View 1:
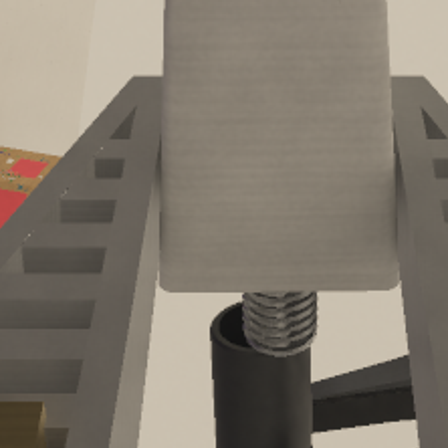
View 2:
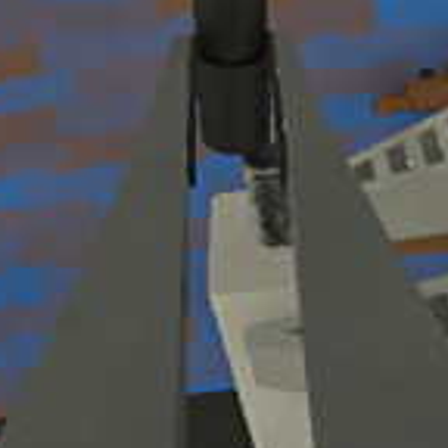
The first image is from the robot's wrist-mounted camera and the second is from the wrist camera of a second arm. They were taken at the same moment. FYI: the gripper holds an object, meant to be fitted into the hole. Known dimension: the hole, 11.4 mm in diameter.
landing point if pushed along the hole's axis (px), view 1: (281, 348)
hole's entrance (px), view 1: (259, 324)
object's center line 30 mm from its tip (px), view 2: (289, 285)
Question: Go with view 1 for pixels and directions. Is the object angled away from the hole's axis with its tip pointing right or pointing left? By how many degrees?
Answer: left, 1°
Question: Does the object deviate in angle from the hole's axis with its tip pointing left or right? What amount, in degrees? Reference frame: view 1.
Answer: left, 1°
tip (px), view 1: (280, 332)
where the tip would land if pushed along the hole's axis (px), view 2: (266, 143)
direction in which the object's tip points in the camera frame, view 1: [0.01, 0.91, 0.42]
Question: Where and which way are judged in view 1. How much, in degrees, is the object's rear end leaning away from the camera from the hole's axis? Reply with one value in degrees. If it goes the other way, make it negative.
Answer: -7
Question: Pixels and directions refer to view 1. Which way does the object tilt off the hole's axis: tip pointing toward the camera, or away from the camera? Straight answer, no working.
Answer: away
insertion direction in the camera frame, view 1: [0.03, 0.95, 0.30]
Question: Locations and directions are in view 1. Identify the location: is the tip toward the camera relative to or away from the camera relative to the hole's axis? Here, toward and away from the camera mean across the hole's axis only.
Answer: toward
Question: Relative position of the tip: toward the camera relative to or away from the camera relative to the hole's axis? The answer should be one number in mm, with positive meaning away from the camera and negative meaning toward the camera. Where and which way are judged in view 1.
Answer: -6
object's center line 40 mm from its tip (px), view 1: (276, 63)
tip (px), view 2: (266, 155)
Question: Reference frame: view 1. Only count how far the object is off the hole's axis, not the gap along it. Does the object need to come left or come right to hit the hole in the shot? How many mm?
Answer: Left, 3 mm
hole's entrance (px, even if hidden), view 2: (235, 134)
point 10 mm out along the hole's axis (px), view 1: (257, 260)
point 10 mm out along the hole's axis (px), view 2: (237, 178)
